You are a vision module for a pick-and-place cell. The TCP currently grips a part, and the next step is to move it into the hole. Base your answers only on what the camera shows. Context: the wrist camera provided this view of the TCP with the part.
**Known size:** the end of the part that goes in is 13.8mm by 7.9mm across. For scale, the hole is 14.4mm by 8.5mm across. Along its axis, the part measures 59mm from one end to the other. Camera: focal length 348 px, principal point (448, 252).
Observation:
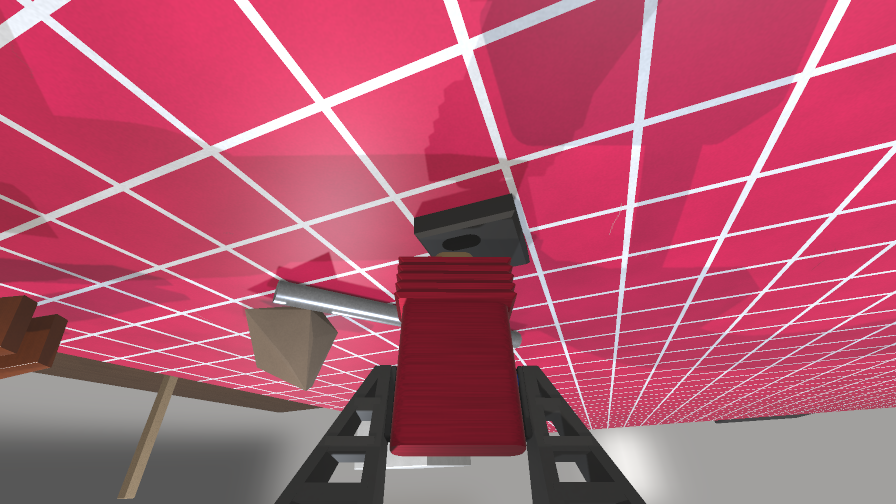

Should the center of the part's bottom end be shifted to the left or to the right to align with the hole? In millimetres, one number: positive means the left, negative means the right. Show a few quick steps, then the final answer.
Tip at (453, 258), hole at (461, 242)
Gap along the axis ≈ 8.1 mm
Pushed straight in, it lands at (452, 239)
Its miss has a component of 8.3 px to the left
Scale that way ≈ 2.78 px/mm
Offset = 8.3 / 2.78 = 3.0 mm
=> -3.0

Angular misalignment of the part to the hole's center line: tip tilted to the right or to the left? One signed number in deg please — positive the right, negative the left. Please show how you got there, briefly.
Tip at (453, 258)
50 mm back along its center line: (457, 412)
If it were straight, that would be at (462, 418)
The difference has a component of 4.8 px to the left
At about 3.86 px/mm, that's 4.8 / 3.86 = 1.2 mm
Its rear end leans asin(1.2 / 50) = 1° that way, so its tip points to the right
=> 1

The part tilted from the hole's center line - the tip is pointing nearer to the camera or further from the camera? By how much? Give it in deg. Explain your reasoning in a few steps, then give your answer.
If it were straight, the part would be seen about 59° from end-on
It's seen about 50° from end-on
Its rear end leans 59 - 50 = 9° nearer to the camera, so its tip points further from the camera
=> Further, 9°

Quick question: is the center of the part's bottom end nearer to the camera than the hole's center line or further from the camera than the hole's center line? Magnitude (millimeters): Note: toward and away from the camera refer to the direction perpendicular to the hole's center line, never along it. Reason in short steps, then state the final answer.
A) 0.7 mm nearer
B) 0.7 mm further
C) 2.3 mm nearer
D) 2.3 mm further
Tip at (453, 258), hole at (461, 242)
Gap along the axis ≈ 8.1 mm
Pushed straight in, it lands at (452, 239)
Its miss has a component of 3.6 px nearer to the camera
Scale that way ≈ 1.56 px/mm
Offset = 3.6 / 1.56 = 2.3 mm
=> C

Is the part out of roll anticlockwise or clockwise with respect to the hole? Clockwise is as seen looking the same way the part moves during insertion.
Clockwise

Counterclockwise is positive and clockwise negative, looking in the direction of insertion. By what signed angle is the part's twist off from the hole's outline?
-20°

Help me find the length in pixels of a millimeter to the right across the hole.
2.8

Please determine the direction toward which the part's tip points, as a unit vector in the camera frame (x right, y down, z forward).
[0.00, -0.75, 0.66]
